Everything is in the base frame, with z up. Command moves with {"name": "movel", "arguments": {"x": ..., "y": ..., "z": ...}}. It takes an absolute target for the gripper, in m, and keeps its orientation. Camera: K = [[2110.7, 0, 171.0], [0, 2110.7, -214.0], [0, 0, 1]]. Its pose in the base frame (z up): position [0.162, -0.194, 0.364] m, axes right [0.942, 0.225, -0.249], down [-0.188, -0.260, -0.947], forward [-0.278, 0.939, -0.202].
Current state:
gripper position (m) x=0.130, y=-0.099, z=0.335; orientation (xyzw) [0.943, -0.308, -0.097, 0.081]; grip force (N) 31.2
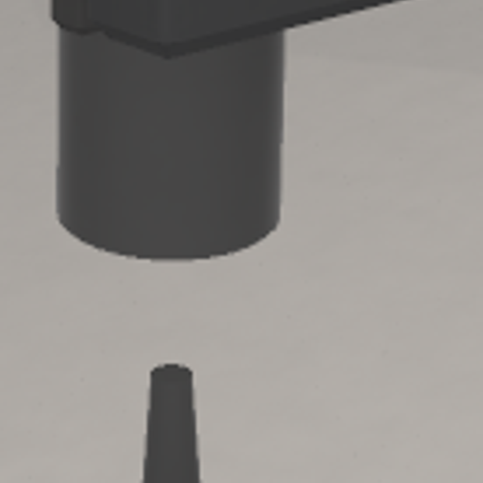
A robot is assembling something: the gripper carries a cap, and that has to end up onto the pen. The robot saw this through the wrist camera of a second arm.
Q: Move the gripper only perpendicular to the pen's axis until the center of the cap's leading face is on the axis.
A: {"name": "movel", "arguments": {"x": 0.130, "y": -0.099, "z": 0.335}}
